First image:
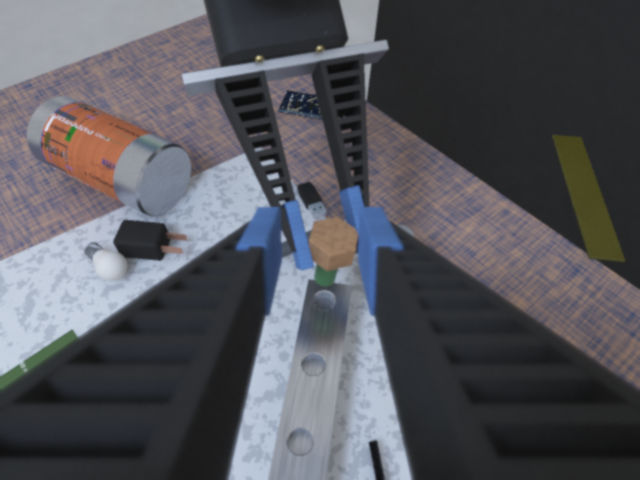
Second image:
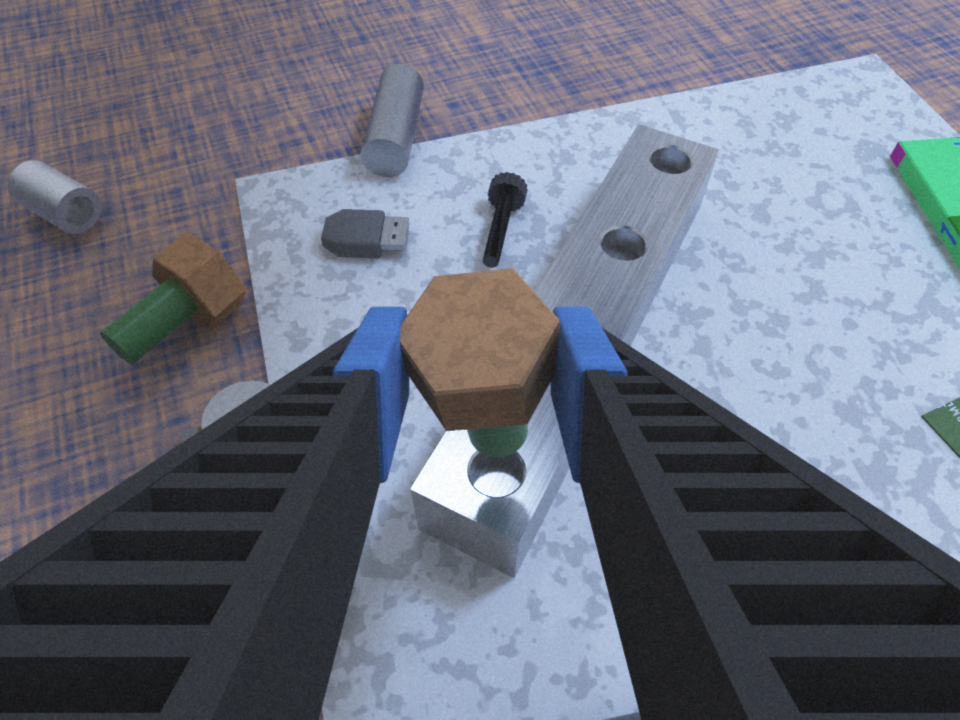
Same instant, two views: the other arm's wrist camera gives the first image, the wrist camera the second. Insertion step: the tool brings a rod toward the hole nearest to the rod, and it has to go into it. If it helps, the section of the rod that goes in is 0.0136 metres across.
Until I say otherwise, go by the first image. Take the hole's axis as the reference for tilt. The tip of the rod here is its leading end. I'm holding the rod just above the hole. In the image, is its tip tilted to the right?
No
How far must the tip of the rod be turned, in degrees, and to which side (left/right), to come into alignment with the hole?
6 degrees, right
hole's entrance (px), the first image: (324, 300)
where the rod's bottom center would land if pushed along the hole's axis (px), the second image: (496, 478)
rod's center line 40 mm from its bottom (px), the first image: (334, 235)
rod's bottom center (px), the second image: (498, 430)
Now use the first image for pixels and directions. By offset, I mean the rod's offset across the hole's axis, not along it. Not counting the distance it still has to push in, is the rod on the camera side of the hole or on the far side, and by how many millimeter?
On the far side, 2 mm.
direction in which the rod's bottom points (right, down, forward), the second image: [0.12, 0.53, 0.84]
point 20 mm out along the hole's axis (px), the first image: (325, 284)
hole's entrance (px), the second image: (496, 470)
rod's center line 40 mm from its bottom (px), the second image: (475, 329)
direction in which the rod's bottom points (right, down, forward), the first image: [-0.13, 0.65, 0.75]
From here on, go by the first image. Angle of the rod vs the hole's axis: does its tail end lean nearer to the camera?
no
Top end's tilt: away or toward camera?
away
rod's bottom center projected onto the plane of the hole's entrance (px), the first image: (323, 297)
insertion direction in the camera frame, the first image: [-0.02, 0.60, 0.80]
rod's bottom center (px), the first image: (324, 277)
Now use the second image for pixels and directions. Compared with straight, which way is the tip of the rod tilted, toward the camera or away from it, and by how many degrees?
Away from the camera, 2°
